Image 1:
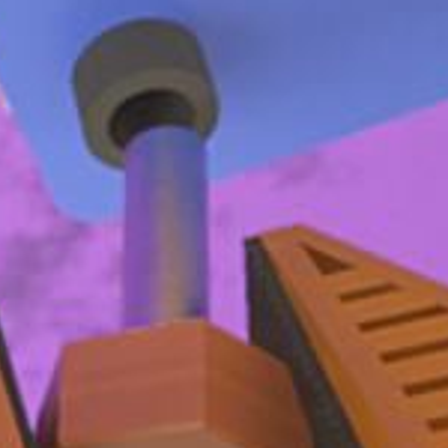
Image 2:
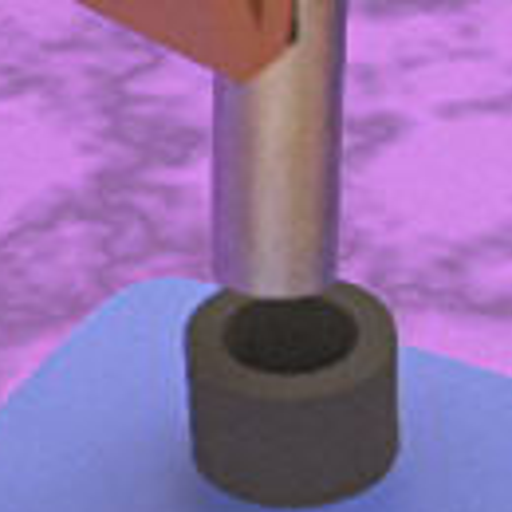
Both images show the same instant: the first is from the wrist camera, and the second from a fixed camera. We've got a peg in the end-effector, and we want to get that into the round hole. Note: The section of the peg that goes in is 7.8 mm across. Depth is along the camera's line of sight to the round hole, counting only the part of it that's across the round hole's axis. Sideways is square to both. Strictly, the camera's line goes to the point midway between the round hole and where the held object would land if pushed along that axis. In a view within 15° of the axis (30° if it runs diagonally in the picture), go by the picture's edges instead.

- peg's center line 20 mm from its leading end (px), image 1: (165,309)
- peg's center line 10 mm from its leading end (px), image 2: (277,113)
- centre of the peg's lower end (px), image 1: (165,155)
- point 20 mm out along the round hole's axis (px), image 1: (188,256)
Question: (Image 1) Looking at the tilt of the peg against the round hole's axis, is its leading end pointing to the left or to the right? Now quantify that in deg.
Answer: 10° right
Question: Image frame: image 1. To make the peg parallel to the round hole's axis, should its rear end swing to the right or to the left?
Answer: right
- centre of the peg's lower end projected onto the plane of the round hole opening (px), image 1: (157,125)
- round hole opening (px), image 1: (150,122)
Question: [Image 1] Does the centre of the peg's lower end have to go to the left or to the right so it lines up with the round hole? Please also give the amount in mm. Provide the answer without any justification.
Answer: 0.5 mm left
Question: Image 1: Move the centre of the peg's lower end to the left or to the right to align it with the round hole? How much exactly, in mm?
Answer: 0.5 mm left
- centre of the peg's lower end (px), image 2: (273,270)
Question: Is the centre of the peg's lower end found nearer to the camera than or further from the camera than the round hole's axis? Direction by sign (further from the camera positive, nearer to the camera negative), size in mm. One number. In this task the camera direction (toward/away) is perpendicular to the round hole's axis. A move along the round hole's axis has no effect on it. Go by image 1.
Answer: +0.6
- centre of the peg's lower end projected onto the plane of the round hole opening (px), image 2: (277,334)
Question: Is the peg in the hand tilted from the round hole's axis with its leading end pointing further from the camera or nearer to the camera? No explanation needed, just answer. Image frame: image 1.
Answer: nearer
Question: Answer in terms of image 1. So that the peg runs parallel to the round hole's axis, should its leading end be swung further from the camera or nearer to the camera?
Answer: further
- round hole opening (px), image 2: (289,334)
